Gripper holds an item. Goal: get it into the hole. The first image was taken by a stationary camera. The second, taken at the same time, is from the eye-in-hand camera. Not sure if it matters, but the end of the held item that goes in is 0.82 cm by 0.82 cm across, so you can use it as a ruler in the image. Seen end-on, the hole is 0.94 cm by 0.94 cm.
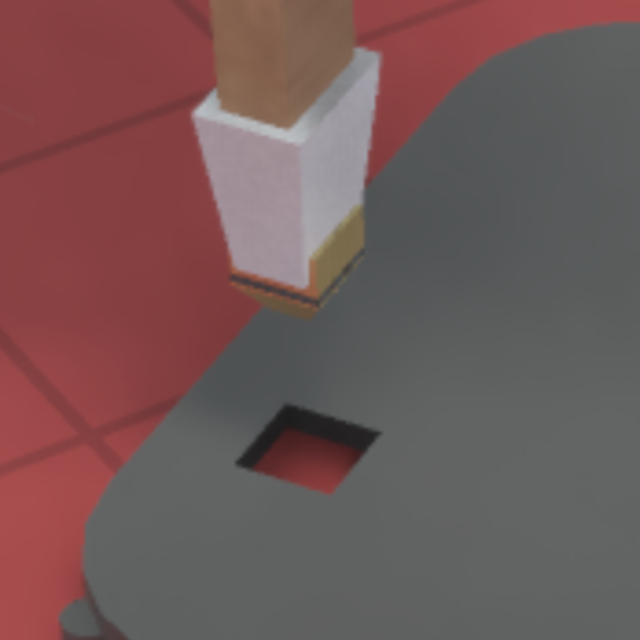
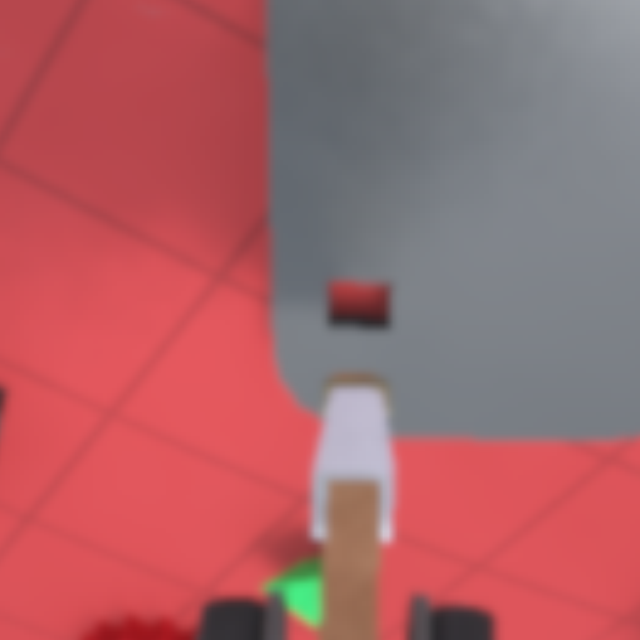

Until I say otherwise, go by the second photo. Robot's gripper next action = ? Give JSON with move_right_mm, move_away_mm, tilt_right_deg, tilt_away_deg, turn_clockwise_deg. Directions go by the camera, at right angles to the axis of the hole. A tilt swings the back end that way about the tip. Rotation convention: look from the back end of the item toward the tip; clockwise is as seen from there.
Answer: {"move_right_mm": 0.0, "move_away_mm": 0.0, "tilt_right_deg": 0, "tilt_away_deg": 0, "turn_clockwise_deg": 0}
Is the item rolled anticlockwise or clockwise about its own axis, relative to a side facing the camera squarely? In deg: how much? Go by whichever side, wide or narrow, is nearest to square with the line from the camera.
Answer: Hard to tell from this view: somewhere between 25° clockwise and 4° anticlockwise. I'd look again from closer, or from another side.
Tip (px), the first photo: [299, 302]
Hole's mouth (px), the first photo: [308, 448]
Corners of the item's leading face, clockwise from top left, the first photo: [290, 283], [330, 295], [309, 320], [268, 308]
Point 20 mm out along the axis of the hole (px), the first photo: [297, 265]
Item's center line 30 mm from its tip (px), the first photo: [283, 9]
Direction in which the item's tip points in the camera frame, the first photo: [-0.04, 0.76, 0.65]
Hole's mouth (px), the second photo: [359, 305]
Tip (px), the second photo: [356, 382]
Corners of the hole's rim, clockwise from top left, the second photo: [328, 281], [392, 283], [389, 329], [327, 327]
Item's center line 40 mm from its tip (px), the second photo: [349, 621]
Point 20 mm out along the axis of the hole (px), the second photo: [356, 402]
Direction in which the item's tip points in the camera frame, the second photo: [0.00, -0.50, 0.87]
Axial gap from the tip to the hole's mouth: 0.0161 m
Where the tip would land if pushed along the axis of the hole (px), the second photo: [359, 305]
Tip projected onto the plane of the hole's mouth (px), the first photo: [308, 448]
